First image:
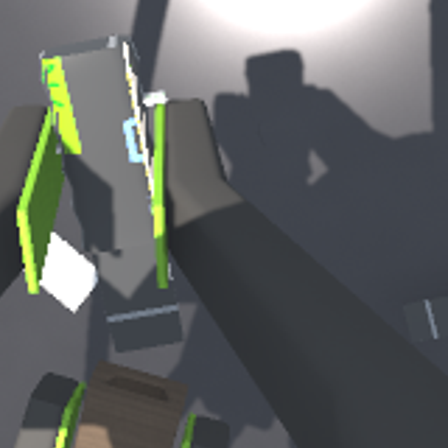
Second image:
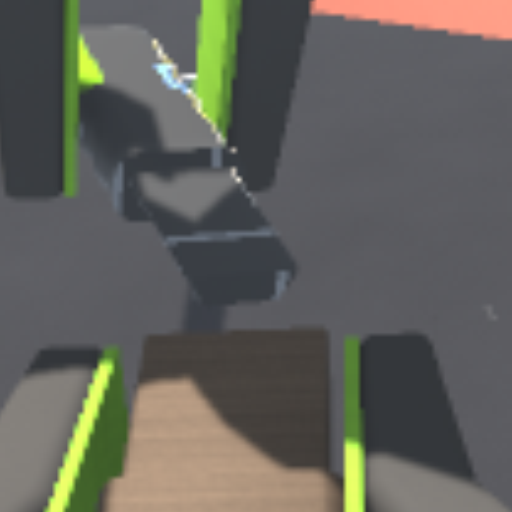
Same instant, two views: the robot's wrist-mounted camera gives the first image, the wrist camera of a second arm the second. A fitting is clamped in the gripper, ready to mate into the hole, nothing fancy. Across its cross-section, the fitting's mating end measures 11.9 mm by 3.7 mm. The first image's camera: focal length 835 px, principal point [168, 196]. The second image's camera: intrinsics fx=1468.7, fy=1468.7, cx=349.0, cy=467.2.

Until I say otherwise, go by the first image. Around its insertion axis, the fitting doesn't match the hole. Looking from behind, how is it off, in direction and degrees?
Counter-clockwise by 11.5°
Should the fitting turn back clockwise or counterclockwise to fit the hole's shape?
clockwise
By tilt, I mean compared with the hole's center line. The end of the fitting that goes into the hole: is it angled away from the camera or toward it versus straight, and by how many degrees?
Away from the camera, 4.0°
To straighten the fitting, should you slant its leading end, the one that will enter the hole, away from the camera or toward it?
toward
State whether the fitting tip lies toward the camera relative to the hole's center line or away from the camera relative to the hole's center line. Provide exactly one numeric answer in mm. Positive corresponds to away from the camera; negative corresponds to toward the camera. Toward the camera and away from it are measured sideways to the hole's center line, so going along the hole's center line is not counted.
-2.4
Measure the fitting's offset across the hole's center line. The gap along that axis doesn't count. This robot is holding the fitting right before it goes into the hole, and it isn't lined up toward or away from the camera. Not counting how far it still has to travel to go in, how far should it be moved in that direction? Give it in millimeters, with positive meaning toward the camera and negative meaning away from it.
-2.4 mm
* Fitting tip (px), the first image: [149, 341]
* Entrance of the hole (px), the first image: [139, 385]
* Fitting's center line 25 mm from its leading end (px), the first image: [121, 211]
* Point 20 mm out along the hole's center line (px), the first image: [163, 288]
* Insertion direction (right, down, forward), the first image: [-0.22, 0.90, 0.37]
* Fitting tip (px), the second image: [243, 288]
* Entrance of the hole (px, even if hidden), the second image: [239, 370]
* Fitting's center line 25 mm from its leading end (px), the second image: [165, 164]
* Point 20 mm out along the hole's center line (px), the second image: [248, 260]
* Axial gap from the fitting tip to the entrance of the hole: 10.7 mm
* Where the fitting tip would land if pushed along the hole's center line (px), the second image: [238, 349]
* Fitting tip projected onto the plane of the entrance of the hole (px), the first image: [137, 392]
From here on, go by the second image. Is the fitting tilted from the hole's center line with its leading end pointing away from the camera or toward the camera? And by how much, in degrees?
Away, 1.5 degrees
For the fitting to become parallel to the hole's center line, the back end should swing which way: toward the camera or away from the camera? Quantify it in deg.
Away, 1.5 degrees
